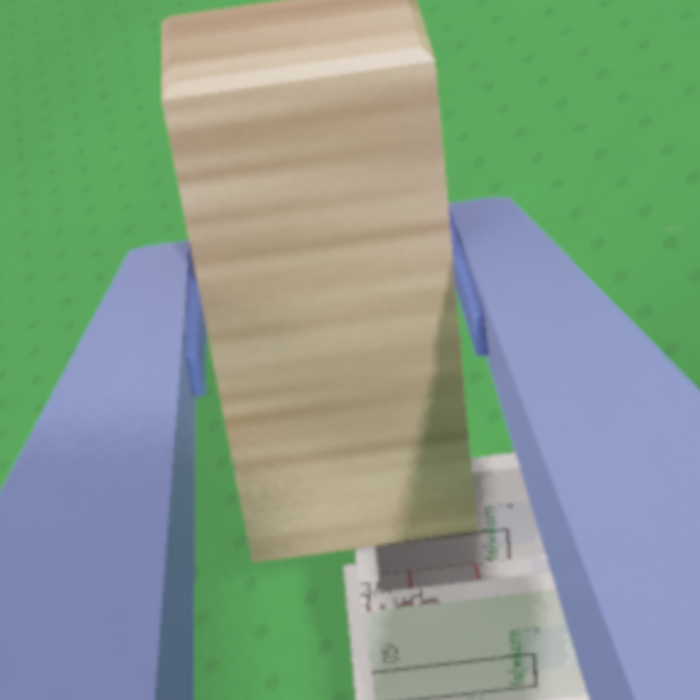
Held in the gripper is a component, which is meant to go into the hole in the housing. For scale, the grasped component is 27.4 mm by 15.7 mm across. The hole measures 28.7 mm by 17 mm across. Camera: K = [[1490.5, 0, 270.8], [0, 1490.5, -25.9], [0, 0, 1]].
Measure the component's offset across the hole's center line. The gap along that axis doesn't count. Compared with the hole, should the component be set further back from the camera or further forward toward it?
Further back
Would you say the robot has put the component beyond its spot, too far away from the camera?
No
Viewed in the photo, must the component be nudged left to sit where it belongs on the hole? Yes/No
No
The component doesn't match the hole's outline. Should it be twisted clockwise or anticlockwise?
clockwise
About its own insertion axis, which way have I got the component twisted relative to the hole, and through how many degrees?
Counterclockwise, through 2 degrees.
